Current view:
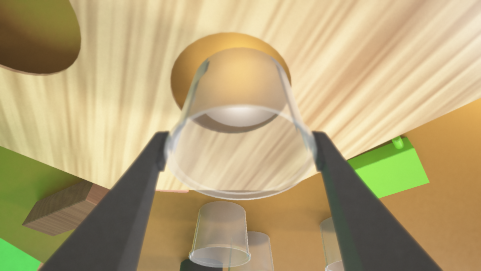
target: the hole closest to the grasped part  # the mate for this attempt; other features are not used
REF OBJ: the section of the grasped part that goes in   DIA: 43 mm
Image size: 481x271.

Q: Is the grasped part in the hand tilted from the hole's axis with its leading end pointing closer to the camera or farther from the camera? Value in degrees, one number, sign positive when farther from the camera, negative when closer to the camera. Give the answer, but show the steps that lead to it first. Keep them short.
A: If it were straight, the grasped part would be seen about 36° from end-on
It's seen about 36° from end-on
Its back end leans 36 - 36 = 0°
Final answer: 0

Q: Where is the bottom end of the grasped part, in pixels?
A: (240, 92)

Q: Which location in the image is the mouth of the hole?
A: (231, 91)

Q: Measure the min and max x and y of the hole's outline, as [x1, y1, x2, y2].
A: [170, 32, 291, 133]

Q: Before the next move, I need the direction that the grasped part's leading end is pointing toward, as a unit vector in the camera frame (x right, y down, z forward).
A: [0.00, -0.72, 0.69]

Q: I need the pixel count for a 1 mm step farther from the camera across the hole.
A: 1.8

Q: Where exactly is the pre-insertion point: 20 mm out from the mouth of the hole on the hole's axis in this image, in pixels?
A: (229, 122)

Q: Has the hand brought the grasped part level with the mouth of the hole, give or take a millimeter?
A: Yes

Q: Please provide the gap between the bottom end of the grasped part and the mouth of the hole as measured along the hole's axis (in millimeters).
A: 0.2 mm

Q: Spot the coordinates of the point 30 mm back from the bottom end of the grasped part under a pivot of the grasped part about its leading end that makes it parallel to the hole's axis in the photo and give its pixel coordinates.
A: (240, 141)

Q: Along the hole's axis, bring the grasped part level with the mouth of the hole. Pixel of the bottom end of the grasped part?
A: (240, 92)
